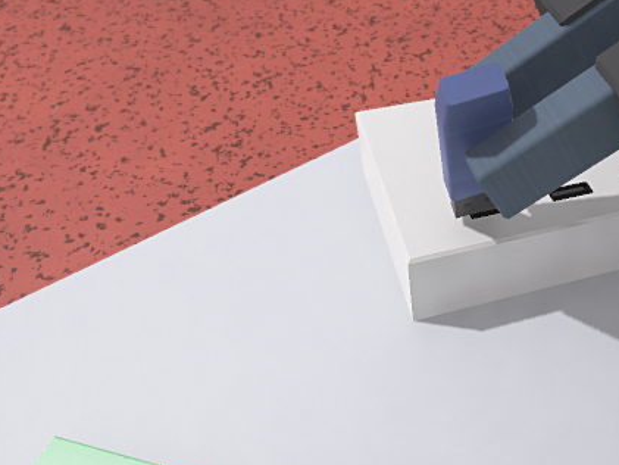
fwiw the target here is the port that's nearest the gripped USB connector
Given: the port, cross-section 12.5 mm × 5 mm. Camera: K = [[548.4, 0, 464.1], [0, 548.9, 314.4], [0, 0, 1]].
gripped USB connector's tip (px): (475, 204)
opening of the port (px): (490, 208)
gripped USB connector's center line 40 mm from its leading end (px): (473, 107)
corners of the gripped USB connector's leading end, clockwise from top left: (450, 204), (494, 190), (499, 205), (455, 219)
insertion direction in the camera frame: [-0.02, 0.58, 0.81]
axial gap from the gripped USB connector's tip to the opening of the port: 4 mm
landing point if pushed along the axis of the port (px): (474, 215)
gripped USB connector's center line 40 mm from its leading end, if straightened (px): (482, 57)
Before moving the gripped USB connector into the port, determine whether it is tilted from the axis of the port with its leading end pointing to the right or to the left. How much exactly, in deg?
right, 1°
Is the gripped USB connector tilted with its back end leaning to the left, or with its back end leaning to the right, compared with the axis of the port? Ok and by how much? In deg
left, 1°
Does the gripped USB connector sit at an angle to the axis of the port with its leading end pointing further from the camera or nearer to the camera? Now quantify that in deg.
further, 20°
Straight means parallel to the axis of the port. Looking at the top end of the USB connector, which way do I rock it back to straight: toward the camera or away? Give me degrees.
Away from the camera, 20°
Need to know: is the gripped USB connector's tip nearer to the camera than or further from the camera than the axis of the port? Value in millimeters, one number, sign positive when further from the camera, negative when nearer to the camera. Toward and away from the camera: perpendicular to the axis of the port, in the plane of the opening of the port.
-3
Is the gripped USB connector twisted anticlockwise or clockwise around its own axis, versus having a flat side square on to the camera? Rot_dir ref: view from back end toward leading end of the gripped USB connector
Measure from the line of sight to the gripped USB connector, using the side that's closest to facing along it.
anticlockwise
